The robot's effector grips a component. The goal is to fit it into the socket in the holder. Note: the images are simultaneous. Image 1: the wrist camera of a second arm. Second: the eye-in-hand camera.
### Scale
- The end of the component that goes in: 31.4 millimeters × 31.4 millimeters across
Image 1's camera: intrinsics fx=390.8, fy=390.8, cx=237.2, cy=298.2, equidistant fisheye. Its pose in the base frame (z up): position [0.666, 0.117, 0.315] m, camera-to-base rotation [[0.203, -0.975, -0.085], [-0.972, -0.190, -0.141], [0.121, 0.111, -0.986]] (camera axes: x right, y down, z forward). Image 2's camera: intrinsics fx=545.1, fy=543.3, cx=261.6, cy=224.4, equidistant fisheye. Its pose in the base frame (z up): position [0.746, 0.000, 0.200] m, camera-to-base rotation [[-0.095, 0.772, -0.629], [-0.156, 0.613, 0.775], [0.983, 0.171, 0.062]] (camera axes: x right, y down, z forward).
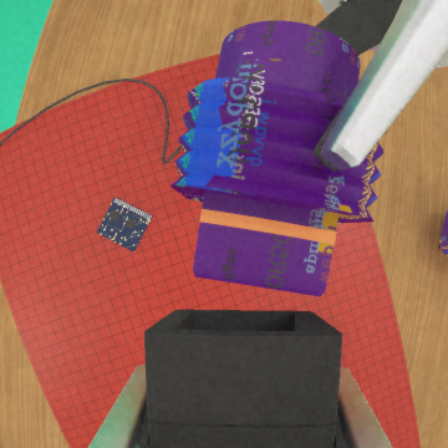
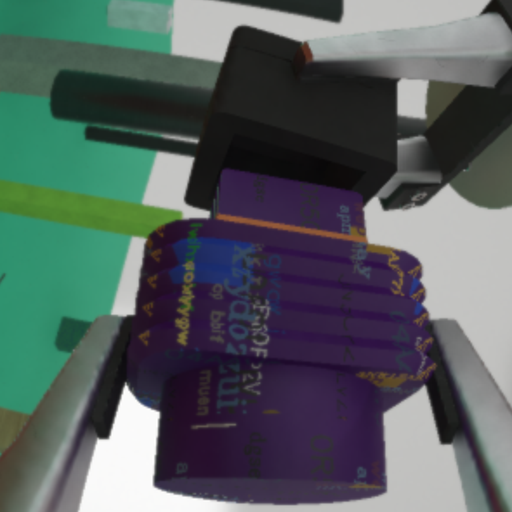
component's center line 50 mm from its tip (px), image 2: (272, 428)
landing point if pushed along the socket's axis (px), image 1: (253, 319)
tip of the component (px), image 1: (254, 278)
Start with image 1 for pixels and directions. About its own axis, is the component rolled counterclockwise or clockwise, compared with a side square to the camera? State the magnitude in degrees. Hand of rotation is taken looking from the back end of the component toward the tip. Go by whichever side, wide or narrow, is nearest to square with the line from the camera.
counterclockwise, 5 degrees
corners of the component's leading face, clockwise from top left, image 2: (225, 168), (357, 192), (315, 259), (203, 243)
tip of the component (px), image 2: (275, 219)
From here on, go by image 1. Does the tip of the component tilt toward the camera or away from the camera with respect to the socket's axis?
away
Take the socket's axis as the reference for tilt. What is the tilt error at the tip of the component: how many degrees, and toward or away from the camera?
4° away from the camera
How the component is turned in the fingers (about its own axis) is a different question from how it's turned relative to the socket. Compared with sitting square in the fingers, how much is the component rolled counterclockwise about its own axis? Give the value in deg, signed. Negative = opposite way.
-15
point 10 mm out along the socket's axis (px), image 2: (276, 220)
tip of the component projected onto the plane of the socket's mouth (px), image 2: (281, 180)
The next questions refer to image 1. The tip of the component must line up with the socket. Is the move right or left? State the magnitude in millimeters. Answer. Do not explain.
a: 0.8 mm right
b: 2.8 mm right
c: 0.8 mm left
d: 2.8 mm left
d
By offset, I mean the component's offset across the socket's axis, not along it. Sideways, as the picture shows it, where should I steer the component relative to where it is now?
Further left
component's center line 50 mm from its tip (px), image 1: (283, 100)
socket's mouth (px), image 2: (281, 186)
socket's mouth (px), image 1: (243, 320)
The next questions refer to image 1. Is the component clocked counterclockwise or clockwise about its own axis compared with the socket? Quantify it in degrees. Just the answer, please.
counterclockwise, 3 degrees
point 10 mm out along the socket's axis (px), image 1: (244, 283)
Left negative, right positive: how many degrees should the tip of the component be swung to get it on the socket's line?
9°
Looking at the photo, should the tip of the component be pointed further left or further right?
It should be pointed further right.
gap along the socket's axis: 11.2 mm
